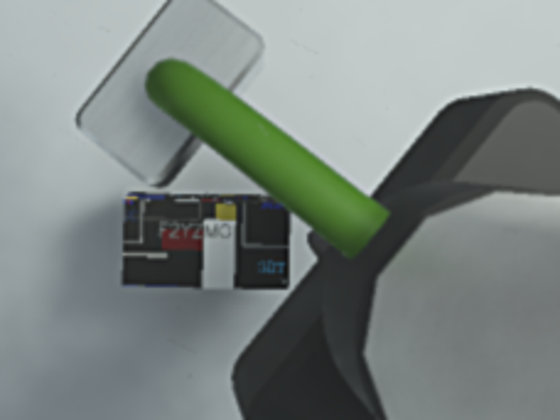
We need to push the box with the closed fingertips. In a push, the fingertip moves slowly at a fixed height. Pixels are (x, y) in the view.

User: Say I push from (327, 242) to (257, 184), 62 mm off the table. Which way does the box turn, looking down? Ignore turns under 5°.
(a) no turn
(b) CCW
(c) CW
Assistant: b
